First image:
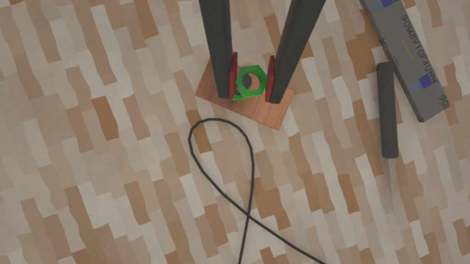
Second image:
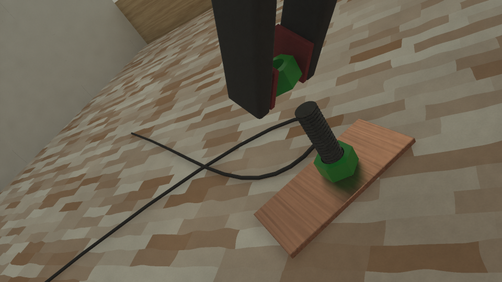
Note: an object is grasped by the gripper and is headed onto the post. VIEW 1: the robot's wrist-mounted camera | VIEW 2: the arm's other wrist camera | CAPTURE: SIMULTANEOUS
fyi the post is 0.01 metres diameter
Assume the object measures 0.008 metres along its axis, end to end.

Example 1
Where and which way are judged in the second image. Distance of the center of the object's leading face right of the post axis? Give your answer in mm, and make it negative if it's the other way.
-3
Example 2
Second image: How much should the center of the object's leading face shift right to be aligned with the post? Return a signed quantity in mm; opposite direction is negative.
3
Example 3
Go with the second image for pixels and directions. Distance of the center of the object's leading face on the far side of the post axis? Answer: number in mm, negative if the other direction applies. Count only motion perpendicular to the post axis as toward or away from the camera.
2
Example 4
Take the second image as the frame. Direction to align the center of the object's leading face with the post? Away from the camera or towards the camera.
towards
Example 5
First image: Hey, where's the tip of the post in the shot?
(244, 80)
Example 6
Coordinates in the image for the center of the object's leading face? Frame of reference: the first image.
(249, 83)
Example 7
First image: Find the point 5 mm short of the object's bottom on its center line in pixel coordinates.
(251, 81)
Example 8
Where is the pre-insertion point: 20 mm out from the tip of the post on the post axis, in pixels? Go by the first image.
(250, 73)
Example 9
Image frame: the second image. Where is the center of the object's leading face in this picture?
(281, 85)
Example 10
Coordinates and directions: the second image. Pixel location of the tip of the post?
(304, 108)
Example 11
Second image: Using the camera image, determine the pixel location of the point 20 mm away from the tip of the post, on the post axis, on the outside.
(281, 68)
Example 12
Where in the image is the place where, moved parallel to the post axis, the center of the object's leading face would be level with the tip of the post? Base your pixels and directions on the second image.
(296, 110)
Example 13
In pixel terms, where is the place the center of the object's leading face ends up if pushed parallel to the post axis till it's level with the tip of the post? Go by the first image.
(246, 86)
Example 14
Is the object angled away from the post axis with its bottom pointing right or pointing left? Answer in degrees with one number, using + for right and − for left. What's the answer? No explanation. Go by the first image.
2
